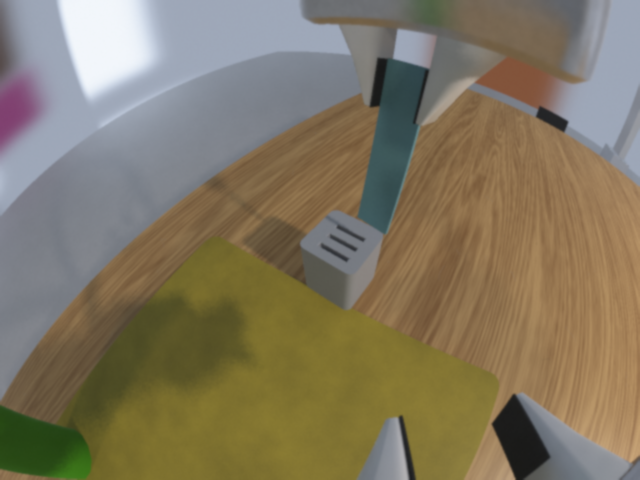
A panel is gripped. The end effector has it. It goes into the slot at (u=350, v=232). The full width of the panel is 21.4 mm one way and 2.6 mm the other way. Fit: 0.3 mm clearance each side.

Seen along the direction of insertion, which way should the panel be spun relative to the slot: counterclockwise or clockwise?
It should be spun counterclockwise.
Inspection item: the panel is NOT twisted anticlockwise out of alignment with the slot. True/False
True
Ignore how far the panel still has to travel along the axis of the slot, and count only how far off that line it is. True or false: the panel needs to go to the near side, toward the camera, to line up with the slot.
False
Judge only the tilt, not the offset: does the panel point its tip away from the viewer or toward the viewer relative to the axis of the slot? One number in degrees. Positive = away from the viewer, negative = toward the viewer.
-5
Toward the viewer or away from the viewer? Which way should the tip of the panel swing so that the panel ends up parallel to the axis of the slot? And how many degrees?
5 degrees away
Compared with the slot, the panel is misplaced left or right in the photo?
Right
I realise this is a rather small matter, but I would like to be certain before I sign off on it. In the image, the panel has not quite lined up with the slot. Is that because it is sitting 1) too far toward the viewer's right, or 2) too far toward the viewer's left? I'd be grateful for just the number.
1
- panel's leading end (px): (372, 225)
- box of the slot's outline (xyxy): [335, 224, 365, 241]
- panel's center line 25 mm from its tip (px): (381, 191)
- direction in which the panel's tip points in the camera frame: [-0.08, 0.69, 0.72]
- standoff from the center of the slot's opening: 15 mm
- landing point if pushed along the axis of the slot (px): (369, 241)
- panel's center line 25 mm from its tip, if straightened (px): (377, 193)
